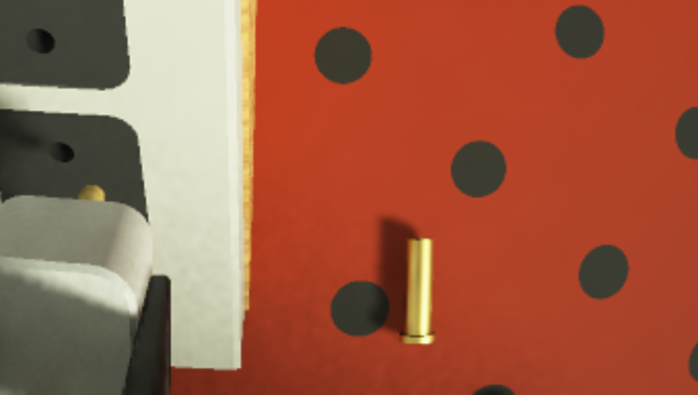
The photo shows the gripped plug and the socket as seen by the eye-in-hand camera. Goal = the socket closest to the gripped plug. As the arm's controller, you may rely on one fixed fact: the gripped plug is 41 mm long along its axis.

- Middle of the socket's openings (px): [67, 185]
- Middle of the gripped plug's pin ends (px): [94, 240]
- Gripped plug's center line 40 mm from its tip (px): [47, 365]
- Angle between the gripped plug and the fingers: 0 deg
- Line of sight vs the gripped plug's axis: 29 deg
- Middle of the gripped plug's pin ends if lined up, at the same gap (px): [47, 252]
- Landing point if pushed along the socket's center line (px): [111, 172]
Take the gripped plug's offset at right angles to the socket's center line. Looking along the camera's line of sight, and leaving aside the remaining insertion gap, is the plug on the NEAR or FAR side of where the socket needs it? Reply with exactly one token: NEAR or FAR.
NEAR
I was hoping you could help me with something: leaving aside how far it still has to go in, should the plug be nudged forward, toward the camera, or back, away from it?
back
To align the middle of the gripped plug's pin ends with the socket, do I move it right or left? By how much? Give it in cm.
Left, 0.78 cm
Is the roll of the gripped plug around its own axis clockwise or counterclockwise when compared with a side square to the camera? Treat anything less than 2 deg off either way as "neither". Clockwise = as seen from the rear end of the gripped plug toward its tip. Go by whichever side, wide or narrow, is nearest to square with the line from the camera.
Counterclockwise
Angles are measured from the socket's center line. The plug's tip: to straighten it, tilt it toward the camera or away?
Toward, by 22°.
